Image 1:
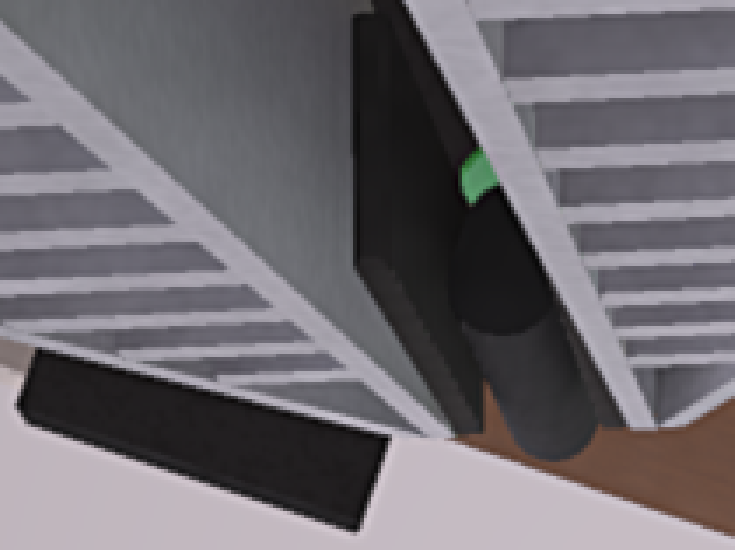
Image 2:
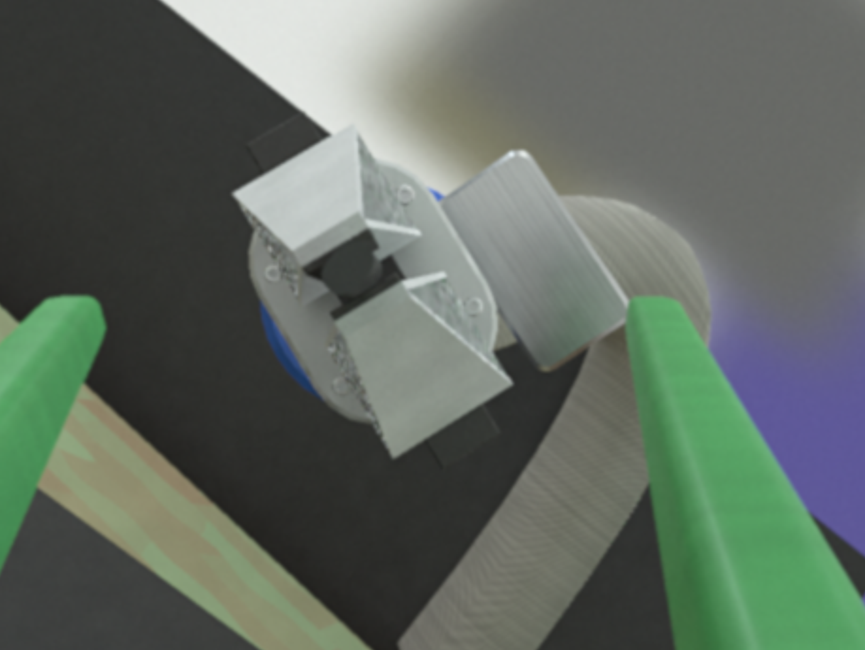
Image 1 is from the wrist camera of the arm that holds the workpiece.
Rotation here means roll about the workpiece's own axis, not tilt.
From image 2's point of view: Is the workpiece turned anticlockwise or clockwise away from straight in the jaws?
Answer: Anticlockwise
